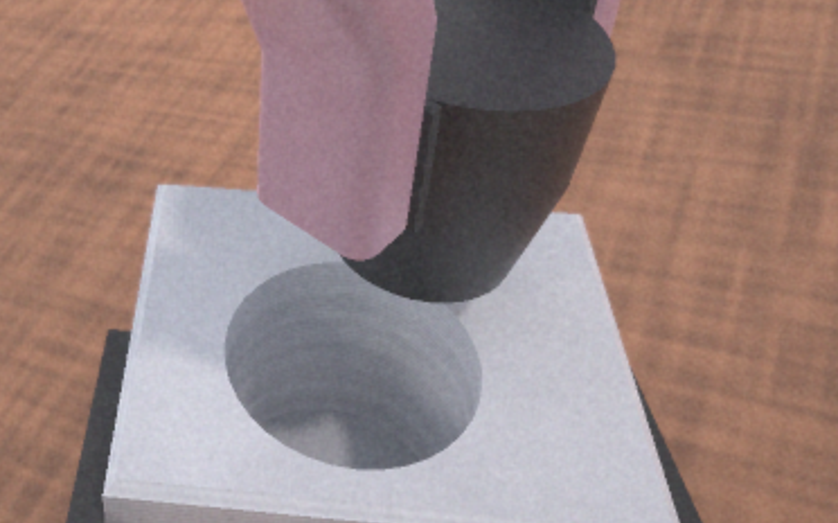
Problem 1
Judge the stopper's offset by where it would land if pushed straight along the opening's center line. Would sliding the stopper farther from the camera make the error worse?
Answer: Yes

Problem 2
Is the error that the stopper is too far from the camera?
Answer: Yes

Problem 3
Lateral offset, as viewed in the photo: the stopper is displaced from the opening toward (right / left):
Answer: Right

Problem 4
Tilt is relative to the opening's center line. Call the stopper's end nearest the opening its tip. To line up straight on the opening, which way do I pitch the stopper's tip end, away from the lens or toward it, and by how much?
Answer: Away from the lens, 3°

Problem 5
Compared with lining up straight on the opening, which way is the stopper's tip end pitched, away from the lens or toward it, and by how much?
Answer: Toward the lens, 3°

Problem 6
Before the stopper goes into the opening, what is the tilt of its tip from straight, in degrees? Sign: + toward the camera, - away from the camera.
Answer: +3°
